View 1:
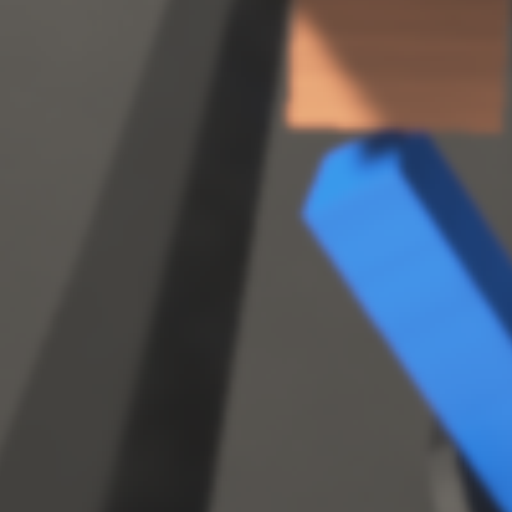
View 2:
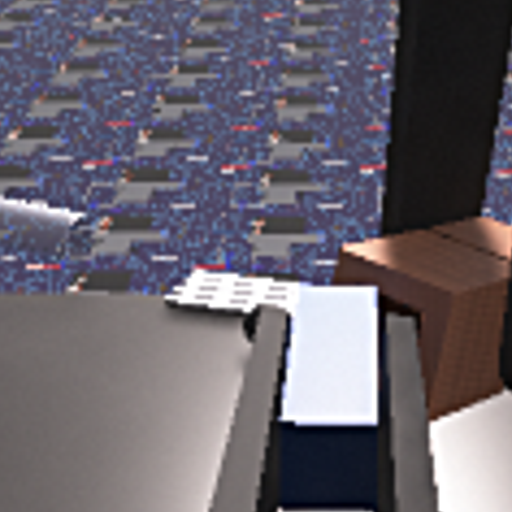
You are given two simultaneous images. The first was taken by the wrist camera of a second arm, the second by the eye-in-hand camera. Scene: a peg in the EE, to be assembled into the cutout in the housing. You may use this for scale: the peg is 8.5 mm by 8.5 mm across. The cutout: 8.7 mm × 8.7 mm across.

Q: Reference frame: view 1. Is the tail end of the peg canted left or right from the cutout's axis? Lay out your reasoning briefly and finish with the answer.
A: Leading end at (360, 162)
20 mm back along its center line: (493, 361)
If it were straight, that would be at (348, 399)
The difference has a component of 143.1 px right
At about 12.5 px/mm, that's 143.1 / 12.5 = 11.4 mm
Its tail end leans asin(11.4 / 20) = 35° that way, so its leading end points left
Answer: Right
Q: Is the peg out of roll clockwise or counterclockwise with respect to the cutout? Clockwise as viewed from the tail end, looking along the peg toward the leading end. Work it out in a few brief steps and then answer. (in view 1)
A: Across its leading end, its midline runs from (315, 184) to (405, 139)
Matched to the cutout, that would run from (314, 189) to (406, 134)
So it's rolled about 10° counterclockwise
Answer: Counterclockwise
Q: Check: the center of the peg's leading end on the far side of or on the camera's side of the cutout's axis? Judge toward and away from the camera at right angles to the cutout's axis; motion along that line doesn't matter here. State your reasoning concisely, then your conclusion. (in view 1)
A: View 1: leading end at (360, 162), cutout at (398, 86)
View 2: leading end at (336, 322), cutout at (381, 335)
Let g be the gap along the axis, d the offset away from view 1's camera, and s the offset to the right in view 1
s ≈ -2.7 mm
In view 1 it looks 5.8 mm out along the axis: 0.92 g - 0.38 d = 5.8
In view 2 it looks -2.8 mm across the axis (down is positive): 0.82 d + 0.58 s = -2.8
Solving: g = 5.7 mm, d = -1.5 mm
Answer: Camera's side
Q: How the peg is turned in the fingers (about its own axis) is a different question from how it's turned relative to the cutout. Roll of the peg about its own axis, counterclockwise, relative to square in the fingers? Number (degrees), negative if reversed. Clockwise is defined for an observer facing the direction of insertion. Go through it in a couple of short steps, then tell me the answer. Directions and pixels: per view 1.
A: Across its leading end, its midline runs from (315, 184) to (405, 139)
Square in the fingers, that would run from (315, 185) to (405, 137)
So it's rolled about 2° counterclockwise
Answer: 2
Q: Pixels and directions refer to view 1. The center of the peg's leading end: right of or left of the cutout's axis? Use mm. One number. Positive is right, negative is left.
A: -2.7
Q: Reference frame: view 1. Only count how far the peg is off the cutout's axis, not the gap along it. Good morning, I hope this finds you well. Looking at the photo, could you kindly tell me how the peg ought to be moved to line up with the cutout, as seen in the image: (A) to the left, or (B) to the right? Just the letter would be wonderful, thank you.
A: B
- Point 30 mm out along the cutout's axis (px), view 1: (379, 439)
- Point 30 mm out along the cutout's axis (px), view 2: (210, 387)
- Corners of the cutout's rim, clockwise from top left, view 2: (358, 286), (421, 312), (404, 384), (343, 357)
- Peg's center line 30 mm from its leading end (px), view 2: (330, 432)
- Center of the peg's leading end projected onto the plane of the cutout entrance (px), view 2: (365, 314)
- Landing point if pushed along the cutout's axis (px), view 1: (363, 93)
